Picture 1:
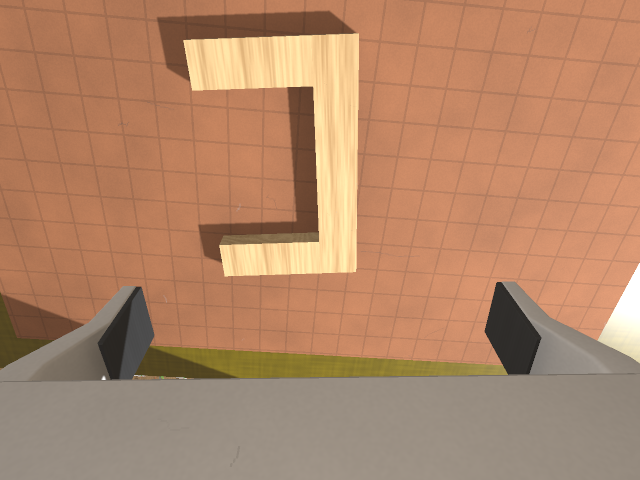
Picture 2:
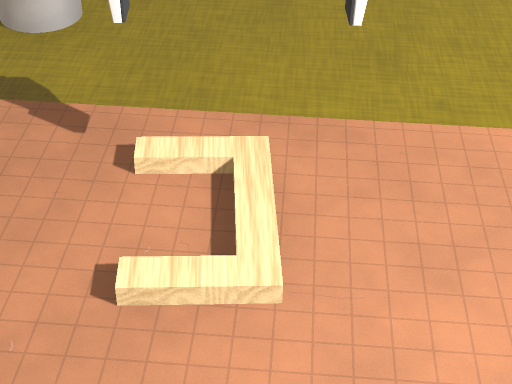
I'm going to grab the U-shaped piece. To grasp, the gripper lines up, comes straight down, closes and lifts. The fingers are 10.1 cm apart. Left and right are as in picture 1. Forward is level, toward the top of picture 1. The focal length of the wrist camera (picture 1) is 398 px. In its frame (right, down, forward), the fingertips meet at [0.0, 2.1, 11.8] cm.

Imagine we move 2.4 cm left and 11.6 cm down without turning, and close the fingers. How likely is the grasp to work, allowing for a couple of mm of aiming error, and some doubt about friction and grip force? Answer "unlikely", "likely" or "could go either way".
could go either way

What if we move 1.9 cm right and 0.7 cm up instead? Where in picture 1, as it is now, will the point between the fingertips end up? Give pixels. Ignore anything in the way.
[385, 324]

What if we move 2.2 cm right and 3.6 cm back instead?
[385, 393]
